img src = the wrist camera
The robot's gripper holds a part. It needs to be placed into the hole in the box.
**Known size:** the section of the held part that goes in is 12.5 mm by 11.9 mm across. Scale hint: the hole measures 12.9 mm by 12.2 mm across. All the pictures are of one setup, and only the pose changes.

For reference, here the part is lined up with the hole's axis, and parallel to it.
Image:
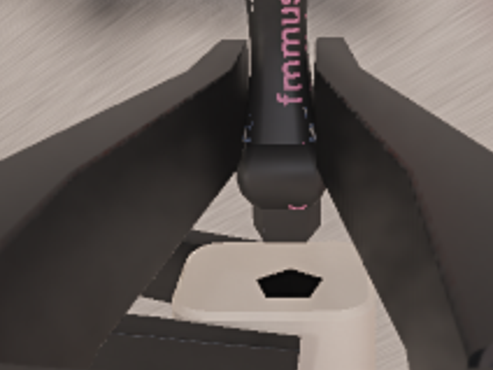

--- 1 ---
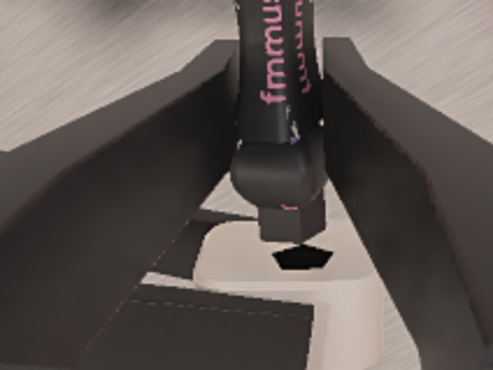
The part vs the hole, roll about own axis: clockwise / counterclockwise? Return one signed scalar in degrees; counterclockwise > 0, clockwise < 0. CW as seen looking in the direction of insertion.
-16
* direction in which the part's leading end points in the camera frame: [0.05, 0.99, 0.11]

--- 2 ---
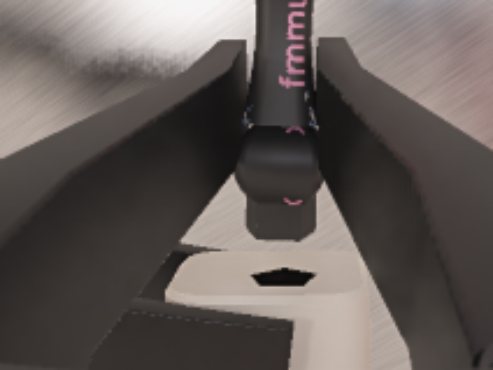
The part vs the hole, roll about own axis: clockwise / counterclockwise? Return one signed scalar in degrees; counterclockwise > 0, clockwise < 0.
-1
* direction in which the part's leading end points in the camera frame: [-0.03, 1.00, -0.04]

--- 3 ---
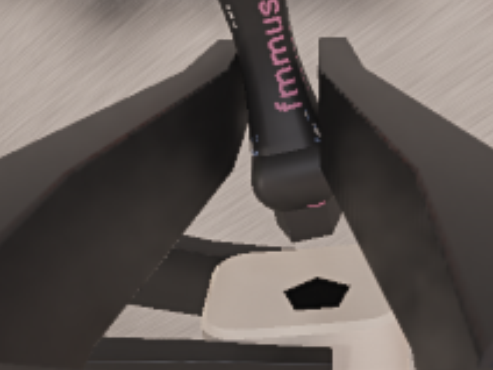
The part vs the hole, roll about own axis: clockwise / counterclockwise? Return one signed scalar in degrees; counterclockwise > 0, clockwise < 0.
3
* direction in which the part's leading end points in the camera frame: [0.20, 0.95, 0.23]
